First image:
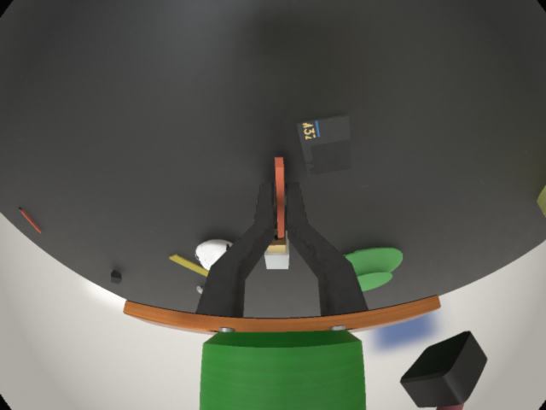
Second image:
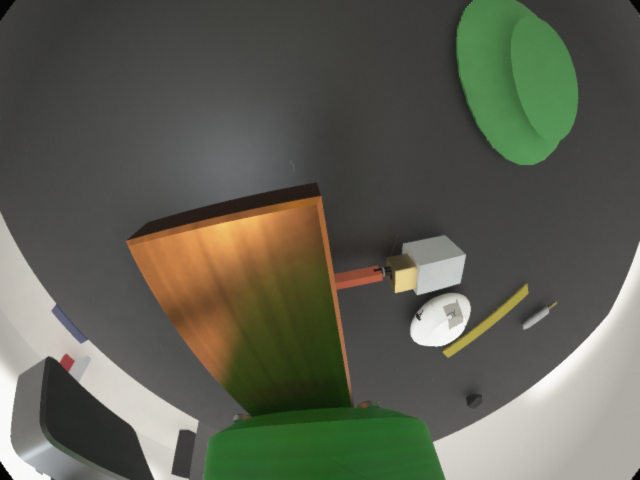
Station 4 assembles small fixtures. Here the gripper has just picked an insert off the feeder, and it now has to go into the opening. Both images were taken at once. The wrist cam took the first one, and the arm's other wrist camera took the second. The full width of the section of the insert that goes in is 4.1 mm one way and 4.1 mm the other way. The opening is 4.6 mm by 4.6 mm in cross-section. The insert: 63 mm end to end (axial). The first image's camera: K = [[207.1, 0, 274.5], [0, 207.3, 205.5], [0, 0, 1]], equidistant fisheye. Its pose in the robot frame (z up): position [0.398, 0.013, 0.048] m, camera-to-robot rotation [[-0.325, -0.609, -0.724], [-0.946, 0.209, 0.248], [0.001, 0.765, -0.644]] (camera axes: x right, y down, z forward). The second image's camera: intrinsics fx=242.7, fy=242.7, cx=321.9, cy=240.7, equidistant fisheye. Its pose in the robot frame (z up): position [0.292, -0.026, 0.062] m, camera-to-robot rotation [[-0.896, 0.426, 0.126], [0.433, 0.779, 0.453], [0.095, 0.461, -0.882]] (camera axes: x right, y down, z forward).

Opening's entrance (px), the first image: (276, 236)
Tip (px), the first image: (280, 237)
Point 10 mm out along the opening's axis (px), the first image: (275, 228)
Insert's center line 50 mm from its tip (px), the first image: (279, 183)
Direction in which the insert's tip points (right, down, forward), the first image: [0.03, 0.64, 0.77]
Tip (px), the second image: (390, 270)
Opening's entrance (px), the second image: (390, 275)
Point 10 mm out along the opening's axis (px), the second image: (370, 279)
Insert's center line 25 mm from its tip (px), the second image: (338, 281)
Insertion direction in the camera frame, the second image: [0.98, -0.18, 0.01]
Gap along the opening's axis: 0.0001 m
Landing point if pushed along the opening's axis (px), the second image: (391, 270)
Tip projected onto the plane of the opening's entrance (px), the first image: (280, 237)
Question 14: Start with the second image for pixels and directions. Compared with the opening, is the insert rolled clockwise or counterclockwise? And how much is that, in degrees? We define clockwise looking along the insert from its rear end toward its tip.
Hard to tell from this view: somewhere between 3 degrees clockwise and 40 degrees counterclockwise. I'd look again from closer, or from another side.
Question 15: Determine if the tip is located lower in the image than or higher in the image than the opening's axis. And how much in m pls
Higher, 0.0022 m
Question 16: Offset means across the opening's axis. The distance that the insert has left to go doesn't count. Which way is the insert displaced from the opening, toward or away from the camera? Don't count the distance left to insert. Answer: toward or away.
toward
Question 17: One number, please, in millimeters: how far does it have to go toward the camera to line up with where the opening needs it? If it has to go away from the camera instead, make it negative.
-2.1 mm
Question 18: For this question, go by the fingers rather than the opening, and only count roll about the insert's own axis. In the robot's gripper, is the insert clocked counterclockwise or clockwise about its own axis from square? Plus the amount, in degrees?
Can't tell exactly from this view: probably between 32 degrees clockwise and 11 degrees counterclockwise. A closer look or another angle would help.
